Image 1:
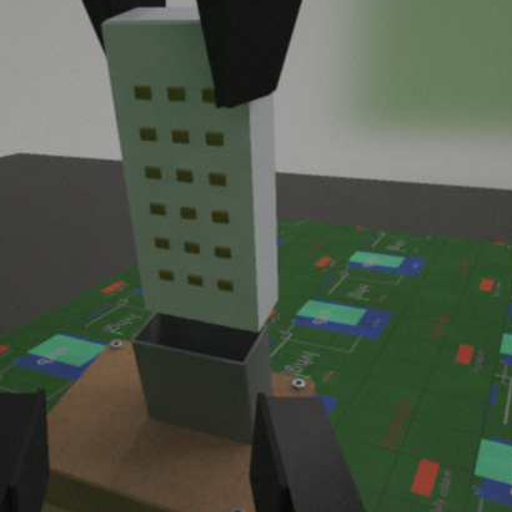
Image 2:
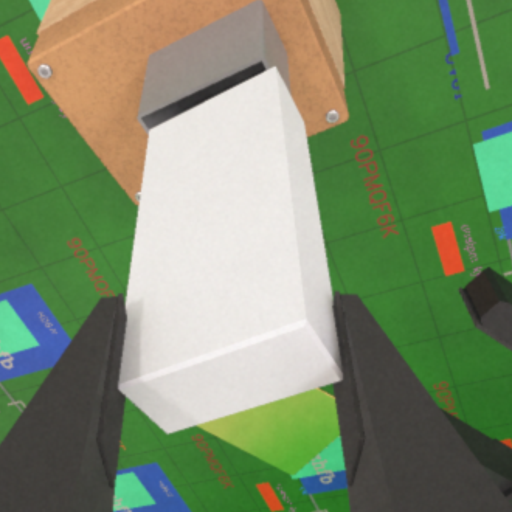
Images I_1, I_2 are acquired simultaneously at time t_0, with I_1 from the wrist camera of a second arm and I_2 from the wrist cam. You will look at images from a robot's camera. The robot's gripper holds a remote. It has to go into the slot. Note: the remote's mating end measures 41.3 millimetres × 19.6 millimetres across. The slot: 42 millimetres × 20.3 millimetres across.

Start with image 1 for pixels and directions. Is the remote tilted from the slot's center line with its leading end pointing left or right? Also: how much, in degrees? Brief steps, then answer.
Leading end at (211, 306)
50 mm back along its center line: (199, 172)
If it were straight, that would be at (193, 173)
The difference has a component of 6.8 px right
At about 3.29 px/mm, that's 6.8 / 3.29 = 2.1 mm
Its back end leans asin(2.1 / 50) = 2° that way, so its leading end points left
Answer: 2 degrees left
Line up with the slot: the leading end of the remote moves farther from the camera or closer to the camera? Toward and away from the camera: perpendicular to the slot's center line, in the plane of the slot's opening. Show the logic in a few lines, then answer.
Image 1: leading end at (211, 306), slot at (198, 333)
Image 2: leading end at (226, 124), slot at (214, 116)
Let g be the gap along the axis, d the offset away from image 1's camera, and s the offset to the right in image 1
s ≈ 5.8 mm
In image 1 it looks 8.4 mm out along the axis: 0.79 g + 0.61 d - 0.01 s = 8.4
In image 2 it looks 3.6 mm across the axis (right is positive): -0.87 d + 0.5 s = 3.6
Solving: g = 11.3 mm, d = -0.8 mm
Answer: farther
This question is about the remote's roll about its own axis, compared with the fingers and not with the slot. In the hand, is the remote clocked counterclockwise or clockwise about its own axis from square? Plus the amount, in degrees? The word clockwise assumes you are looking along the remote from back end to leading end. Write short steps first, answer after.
Across its leading end, its midline runs from (160, 296) to (266, 316)
Square in the fingers, that would run from (177, 284) to (250, 331)
So it's rolled about 28° counterclockwise
Answer: 28 degrees counterclockwise
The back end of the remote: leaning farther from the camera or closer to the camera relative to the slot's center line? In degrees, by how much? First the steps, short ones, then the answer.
If it were straight, the remote would be seen about 55° from end-on
It's seen about 55° from end-on
Its back end leans 55 - 55 = 0°
Answer: 0 degrees
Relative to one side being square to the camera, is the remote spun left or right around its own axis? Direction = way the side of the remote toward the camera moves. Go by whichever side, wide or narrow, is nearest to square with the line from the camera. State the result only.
left
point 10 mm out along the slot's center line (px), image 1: (195, 310)
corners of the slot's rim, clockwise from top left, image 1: (160, 307), (264, 326), (243, 362), (134, 339)
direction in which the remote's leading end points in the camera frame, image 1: [0.09, 0.85, 0.51]
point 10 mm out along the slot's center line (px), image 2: (213, 135)
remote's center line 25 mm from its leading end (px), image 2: (226, 174)
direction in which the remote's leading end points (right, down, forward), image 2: [0.00, -0.73, 0.68]
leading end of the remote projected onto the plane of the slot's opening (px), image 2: (226, 104)
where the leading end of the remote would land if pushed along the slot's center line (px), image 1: (215, 332)
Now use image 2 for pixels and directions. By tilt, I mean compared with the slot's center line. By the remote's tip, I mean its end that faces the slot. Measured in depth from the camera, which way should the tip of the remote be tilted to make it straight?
Toward the camera
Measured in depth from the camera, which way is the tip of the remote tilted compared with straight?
Away from the camera
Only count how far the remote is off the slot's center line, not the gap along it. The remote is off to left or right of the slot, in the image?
Right
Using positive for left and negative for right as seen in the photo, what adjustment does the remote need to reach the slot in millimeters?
+3.7 mm
